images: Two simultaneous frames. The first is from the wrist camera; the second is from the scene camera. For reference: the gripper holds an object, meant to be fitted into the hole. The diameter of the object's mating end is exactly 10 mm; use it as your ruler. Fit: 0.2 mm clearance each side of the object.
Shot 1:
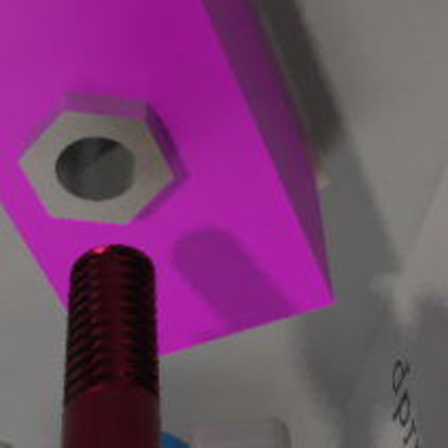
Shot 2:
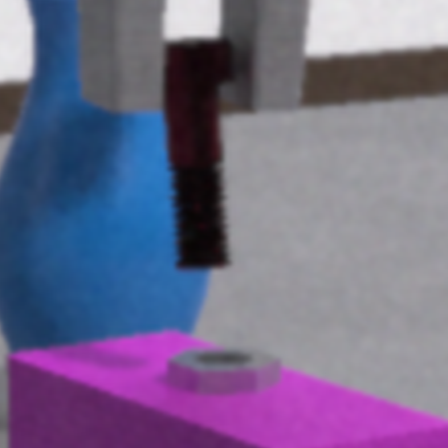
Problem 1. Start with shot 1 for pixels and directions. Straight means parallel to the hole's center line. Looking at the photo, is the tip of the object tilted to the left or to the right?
To the left.
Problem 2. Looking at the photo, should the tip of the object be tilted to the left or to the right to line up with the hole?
To the right.
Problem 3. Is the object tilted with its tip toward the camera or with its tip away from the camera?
It's tilted 4° with its tip toward the camera.
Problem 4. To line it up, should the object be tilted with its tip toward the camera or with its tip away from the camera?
Tilt it 4° with its tip away from the camera.
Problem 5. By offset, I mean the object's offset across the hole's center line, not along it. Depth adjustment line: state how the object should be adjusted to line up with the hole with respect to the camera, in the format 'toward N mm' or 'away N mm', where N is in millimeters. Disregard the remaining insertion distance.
toward 1.6 mm
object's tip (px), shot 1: (112, 272)
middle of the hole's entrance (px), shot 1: (96, 169)
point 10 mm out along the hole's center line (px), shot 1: (89, 224)
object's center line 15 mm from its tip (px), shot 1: (111, 387)
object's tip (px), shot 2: (203, 266)
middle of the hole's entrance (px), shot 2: (223, 358)
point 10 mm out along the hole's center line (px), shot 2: (223, 300)
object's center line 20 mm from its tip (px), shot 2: (194, 149)
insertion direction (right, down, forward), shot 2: [0.01, 0.97, 0.22]
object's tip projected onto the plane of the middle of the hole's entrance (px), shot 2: (203, 356)
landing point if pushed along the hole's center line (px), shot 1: (121, 181)
